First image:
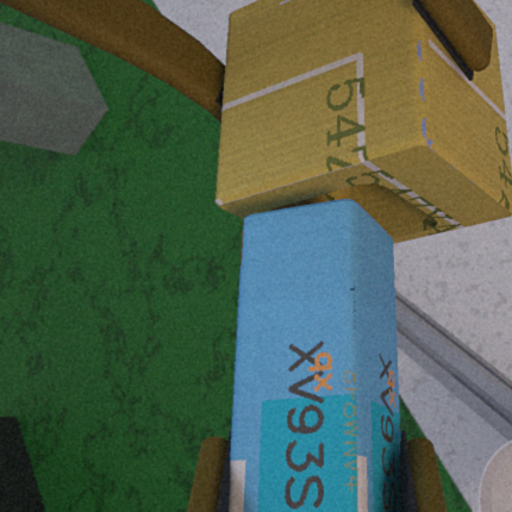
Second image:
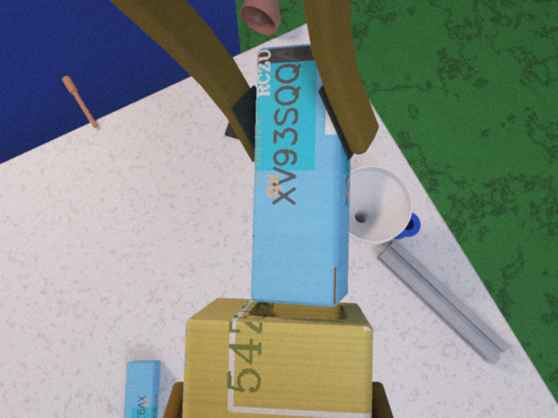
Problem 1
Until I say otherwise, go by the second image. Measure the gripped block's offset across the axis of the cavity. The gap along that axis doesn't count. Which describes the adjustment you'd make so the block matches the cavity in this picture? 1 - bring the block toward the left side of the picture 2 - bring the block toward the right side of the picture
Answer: 1
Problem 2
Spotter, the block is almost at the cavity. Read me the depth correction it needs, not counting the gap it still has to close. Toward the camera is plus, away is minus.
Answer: -10.7 mm
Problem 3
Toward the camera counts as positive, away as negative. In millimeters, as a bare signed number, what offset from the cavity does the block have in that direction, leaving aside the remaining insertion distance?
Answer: 10.7
